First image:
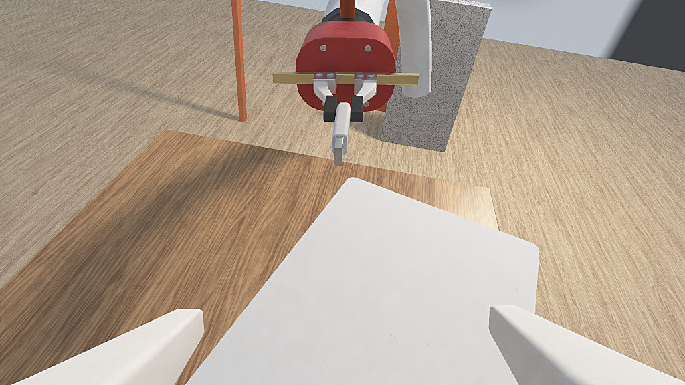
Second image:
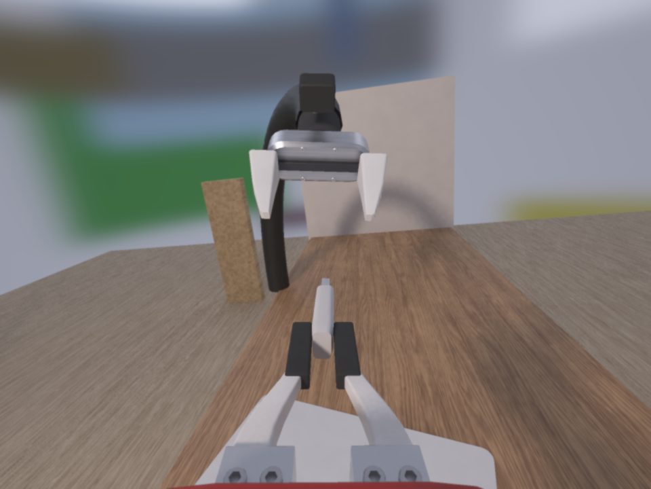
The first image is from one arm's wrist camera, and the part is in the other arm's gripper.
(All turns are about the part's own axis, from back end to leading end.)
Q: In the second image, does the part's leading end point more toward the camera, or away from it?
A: Away

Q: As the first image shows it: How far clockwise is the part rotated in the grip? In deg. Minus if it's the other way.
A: 1

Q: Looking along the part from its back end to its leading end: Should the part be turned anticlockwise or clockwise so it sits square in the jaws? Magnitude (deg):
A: 1° clockwise
